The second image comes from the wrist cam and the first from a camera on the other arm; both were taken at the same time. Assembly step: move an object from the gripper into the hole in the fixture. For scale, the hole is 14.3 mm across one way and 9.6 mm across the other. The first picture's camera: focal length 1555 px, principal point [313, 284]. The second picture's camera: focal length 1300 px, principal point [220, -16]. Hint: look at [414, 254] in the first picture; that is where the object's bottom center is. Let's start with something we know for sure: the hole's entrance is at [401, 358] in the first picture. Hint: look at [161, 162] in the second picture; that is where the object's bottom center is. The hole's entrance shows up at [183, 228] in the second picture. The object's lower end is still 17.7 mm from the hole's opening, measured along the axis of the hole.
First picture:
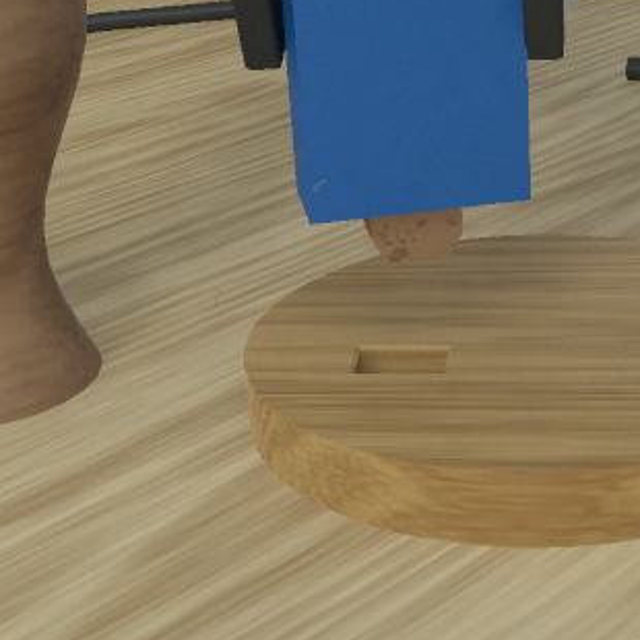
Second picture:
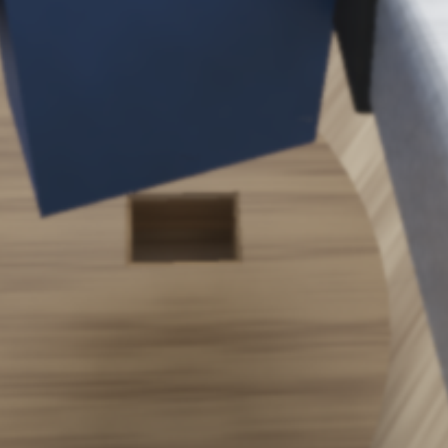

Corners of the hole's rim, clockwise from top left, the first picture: [360, 346], [448, 346], [443, 371], [352, 371]
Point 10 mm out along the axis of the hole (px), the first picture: [397, 300]
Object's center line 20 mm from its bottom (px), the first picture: [407, 129]
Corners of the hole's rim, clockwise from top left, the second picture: [130, 197], [234, 195], [238, 259], [130, 261]
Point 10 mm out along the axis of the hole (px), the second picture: [184, 191]
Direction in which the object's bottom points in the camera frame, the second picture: [-0.03, 0.62, 0.78]
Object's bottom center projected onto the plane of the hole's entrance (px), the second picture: [162, 230]
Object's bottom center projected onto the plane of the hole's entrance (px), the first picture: [419, 358]

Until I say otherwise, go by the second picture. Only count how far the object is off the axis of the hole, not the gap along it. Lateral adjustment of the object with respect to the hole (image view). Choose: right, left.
Right

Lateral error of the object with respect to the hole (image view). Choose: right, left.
Left

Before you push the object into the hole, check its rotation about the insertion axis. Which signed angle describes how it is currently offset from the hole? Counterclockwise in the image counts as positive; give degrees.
+16°

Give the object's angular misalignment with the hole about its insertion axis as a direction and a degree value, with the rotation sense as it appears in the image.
anticlockwise 16 deg

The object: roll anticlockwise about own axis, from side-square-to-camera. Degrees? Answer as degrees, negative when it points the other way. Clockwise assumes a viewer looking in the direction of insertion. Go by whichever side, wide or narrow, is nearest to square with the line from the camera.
16

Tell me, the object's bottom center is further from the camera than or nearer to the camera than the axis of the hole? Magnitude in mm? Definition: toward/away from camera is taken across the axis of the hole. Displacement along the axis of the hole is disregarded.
0.3 mm nearer

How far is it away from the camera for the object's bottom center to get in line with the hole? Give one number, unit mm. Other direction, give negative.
0.3

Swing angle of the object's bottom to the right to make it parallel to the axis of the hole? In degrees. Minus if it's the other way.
0
